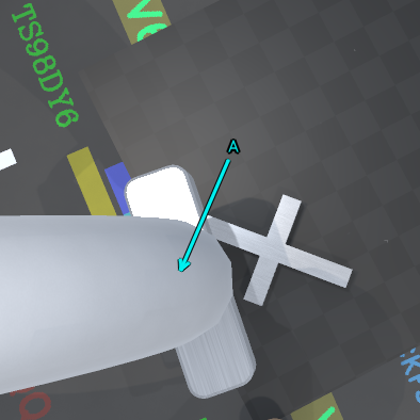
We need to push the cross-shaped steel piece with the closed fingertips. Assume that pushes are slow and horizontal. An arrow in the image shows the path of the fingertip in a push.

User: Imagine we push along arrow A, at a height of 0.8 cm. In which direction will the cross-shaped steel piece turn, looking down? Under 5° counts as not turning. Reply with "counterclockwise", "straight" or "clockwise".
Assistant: counterclockwise
